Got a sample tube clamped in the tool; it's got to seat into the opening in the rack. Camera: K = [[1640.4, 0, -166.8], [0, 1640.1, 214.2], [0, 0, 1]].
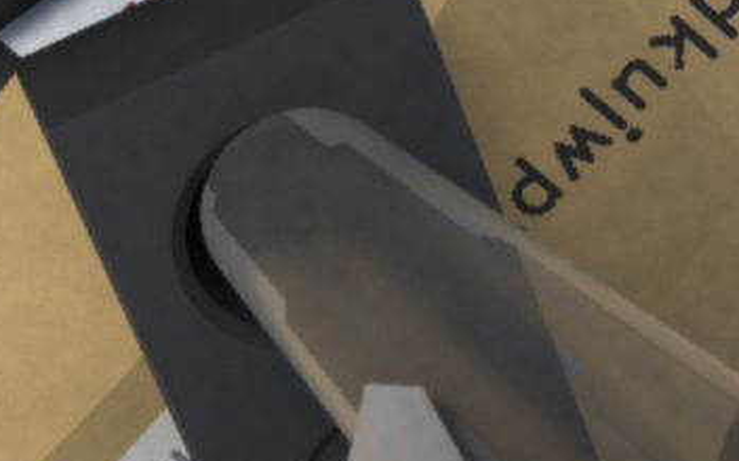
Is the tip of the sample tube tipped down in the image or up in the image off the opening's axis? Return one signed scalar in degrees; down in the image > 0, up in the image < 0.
0

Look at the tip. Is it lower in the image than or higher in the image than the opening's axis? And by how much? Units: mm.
5 mm higher

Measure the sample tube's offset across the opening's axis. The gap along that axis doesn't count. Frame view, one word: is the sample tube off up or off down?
up

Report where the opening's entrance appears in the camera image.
[296, 233]

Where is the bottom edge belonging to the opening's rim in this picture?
[288, 334]

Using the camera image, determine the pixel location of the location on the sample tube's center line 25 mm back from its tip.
[366, 268]

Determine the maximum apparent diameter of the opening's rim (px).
219

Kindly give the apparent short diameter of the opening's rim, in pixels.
201

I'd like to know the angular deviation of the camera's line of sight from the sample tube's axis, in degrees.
21

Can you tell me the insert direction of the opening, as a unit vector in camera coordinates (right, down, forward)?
[0.01, -0.25, 0.97]

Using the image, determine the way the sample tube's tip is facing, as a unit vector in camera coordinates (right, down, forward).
[0.01, -0.25, 0.97]

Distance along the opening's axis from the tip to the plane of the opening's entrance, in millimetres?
5 mm

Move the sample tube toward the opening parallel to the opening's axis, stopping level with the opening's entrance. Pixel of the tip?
[289, 195]

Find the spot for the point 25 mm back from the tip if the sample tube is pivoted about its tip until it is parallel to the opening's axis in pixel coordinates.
[366, 268]
